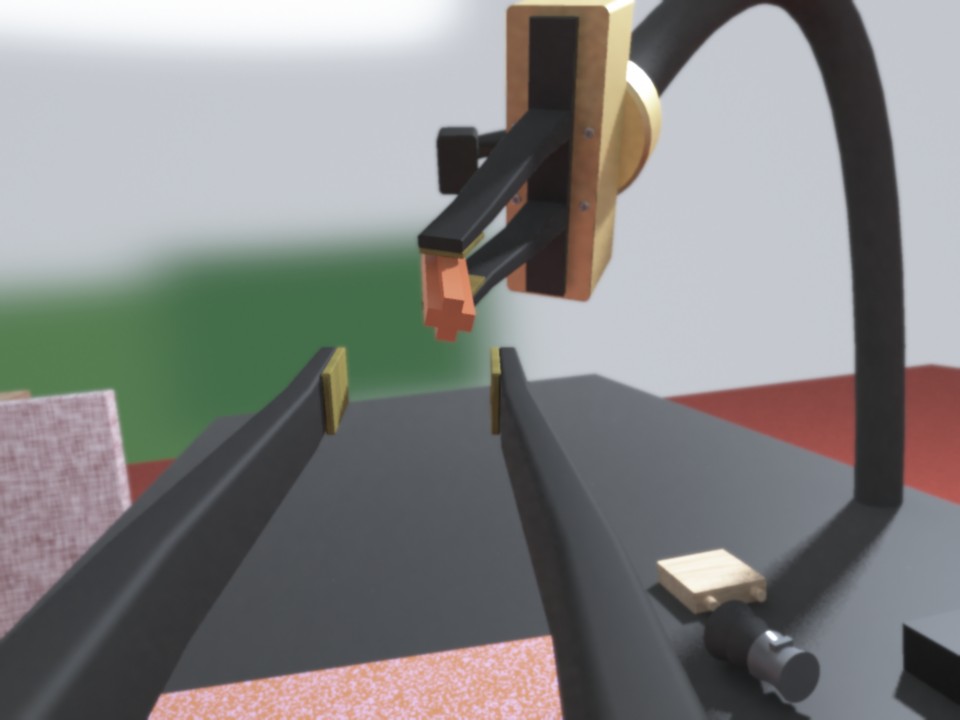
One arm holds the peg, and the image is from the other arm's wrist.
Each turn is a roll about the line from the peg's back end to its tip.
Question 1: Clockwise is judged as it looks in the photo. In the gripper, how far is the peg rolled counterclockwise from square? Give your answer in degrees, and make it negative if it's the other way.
-14

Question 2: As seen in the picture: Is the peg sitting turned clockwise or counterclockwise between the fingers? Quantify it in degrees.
clockwise, 14°

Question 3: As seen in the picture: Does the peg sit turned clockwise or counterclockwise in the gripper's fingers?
clockwise
